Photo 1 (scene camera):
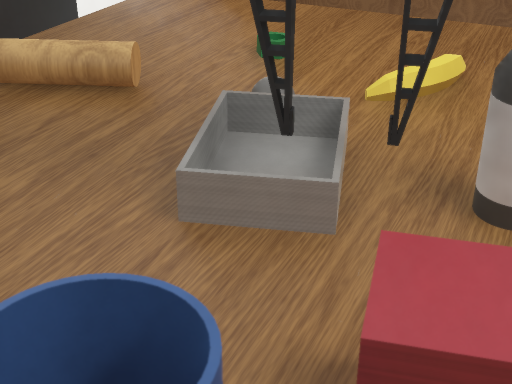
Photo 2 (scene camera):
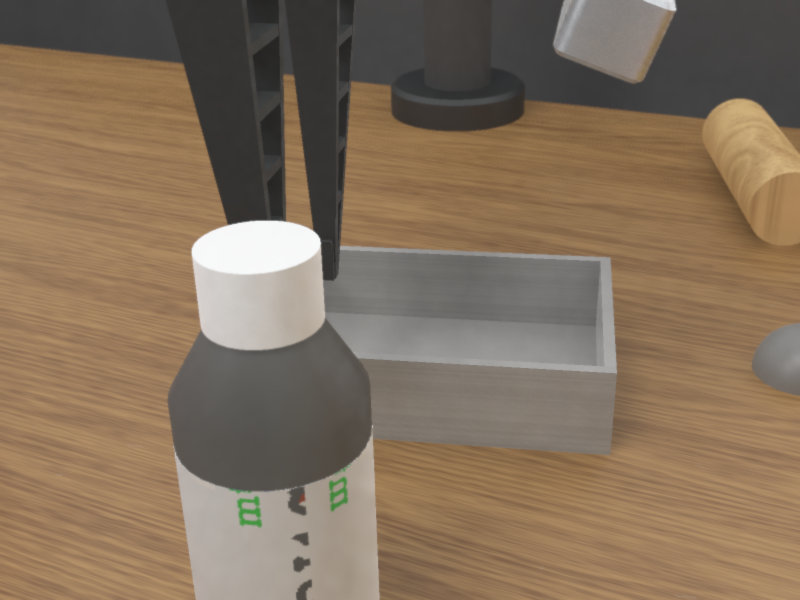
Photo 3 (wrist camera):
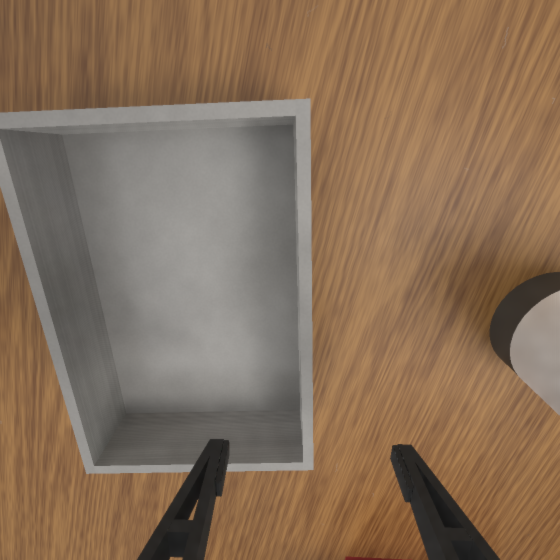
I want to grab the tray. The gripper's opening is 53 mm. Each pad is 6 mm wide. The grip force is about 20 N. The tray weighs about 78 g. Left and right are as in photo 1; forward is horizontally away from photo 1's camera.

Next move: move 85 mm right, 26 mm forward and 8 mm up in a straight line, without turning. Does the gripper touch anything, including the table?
Yes.
